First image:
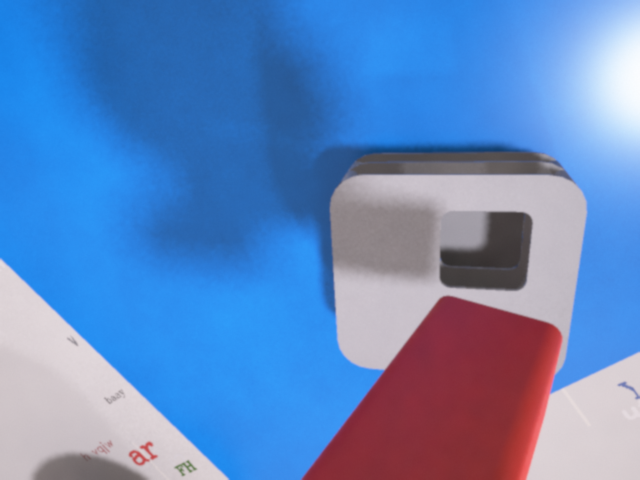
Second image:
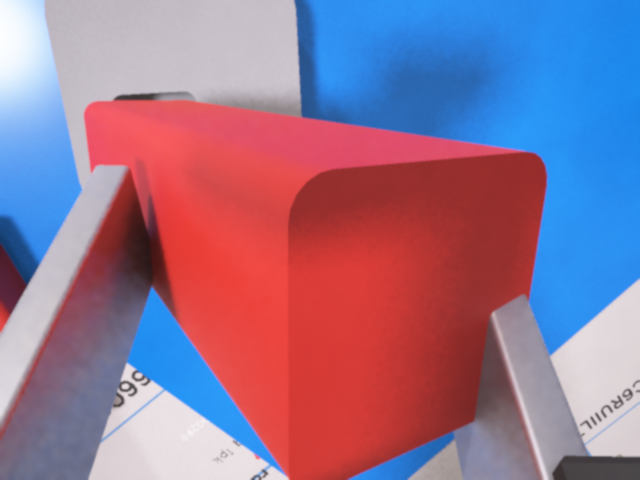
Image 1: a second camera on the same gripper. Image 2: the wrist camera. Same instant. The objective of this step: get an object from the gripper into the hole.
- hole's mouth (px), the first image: x=484, y=251
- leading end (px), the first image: x=489, y=359
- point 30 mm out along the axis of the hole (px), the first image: x=490, y=291
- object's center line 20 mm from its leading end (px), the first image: x=465, y=408
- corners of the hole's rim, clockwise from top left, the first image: x=441, y=210, x=534, y=212, x=525, y=291, x=438, y=287
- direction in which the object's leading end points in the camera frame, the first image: [0.53, -0.36, 0.77]
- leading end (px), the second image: x=149, y=157
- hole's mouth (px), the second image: x=159, y=134
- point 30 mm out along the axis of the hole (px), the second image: x=152, y=146
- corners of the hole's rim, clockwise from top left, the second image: x=109, y=95, x=195, y=90, x=204, y=170, x=124, y=177
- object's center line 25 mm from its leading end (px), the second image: x=175, y=173
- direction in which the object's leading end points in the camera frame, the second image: [-0.52, -0.27, 0.81]
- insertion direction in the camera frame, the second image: [-0.22, -0.33, 0.92]
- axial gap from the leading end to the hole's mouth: 0.0622 m
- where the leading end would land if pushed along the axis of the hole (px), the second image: x=164, y=128
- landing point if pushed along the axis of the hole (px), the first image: x=476, y=256
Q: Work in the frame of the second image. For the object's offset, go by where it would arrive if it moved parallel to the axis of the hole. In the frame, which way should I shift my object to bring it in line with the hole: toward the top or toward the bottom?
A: bottom
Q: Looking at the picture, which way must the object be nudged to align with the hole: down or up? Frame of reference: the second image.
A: Down
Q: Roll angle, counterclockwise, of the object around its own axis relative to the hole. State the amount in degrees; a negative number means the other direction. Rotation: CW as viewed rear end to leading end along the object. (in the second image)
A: -3.9
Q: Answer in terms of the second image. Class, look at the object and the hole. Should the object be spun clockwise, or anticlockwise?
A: anticlockwise
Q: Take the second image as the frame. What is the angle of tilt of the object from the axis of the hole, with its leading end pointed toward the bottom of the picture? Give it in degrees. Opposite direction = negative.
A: 1.0
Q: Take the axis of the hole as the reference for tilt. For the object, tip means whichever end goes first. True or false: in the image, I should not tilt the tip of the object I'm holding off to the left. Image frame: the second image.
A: True
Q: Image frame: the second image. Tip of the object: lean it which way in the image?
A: Right
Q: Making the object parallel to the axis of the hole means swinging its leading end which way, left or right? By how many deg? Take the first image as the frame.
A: left, 18.4 deg
